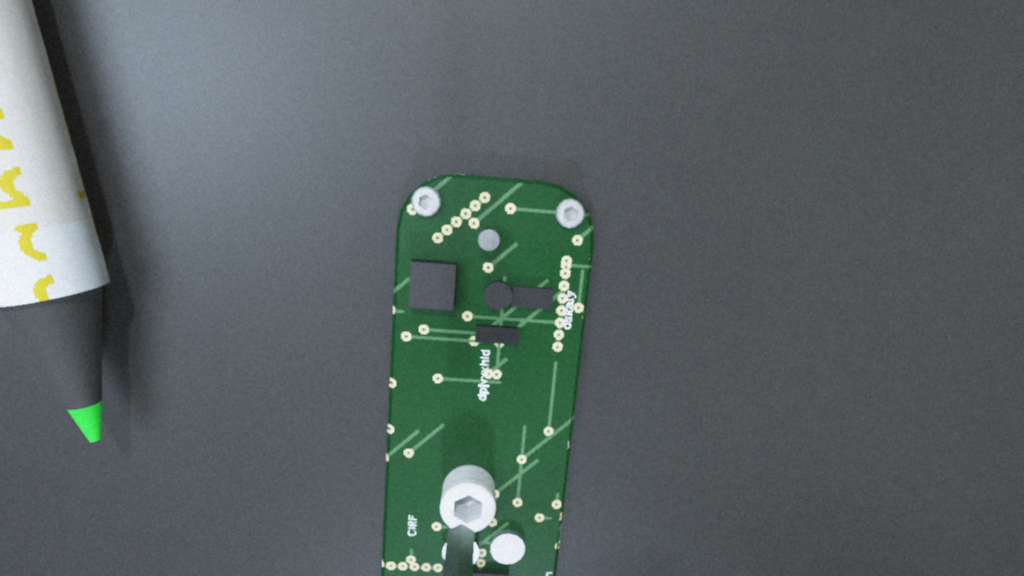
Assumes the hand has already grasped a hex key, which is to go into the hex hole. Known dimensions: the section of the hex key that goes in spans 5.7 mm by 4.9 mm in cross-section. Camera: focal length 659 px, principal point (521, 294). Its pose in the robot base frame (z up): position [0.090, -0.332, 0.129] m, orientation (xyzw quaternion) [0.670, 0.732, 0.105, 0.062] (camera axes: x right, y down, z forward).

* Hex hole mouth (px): (467, 509)
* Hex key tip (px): (460, 536)
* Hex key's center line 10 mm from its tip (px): (458, 565)
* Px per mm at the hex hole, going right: 5.0
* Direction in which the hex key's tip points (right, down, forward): [-0.05, -0.13, 0.99]
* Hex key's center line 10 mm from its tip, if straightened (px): (458, 571)
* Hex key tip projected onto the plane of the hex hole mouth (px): (462, 510)
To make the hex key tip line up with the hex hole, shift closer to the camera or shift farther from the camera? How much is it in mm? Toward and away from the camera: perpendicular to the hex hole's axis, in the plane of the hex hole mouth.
0.3 mm closer
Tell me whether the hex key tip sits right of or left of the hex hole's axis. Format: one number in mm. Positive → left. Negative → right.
1.0
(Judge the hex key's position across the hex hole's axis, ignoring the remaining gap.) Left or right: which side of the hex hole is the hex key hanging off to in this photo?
left
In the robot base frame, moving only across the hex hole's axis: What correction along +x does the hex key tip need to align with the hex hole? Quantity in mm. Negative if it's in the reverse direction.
-0.3
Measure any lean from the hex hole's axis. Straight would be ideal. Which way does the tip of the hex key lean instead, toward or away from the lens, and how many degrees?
Away from the lens, 6°
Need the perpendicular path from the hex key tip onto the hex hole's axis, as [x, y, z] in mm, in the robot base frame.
[-0.3, 1.0, 0.0]
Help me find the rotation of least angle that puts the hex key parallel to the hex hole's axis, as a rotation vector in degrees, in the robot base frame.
[0, 6, 0]
